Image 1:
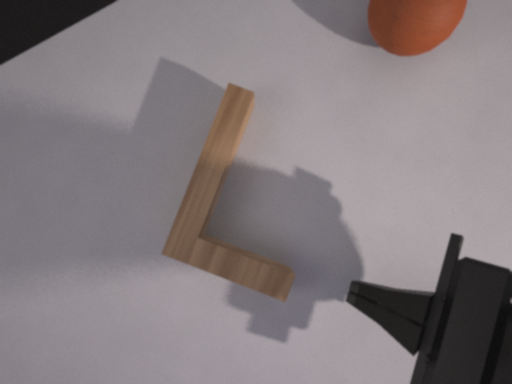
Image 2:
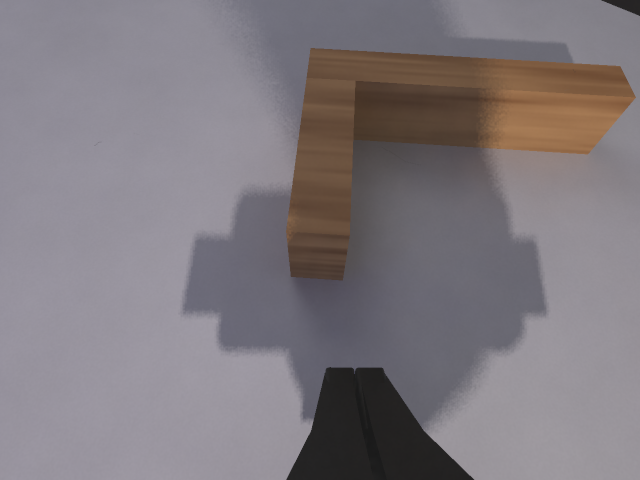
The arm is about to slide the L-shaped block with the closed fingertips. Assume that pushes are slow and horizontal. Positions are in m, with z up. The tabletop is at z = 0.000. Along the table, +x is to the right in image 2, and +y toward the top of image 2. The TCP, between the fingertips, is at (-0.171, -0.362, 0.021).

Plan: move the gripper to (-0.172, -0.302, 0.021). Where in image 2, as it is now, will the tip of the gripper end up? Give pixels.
(343, 196)

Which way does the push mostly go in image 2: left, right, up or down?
up

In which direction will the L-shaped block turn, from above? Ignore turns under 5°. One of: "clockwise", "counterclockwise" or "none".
clockwise
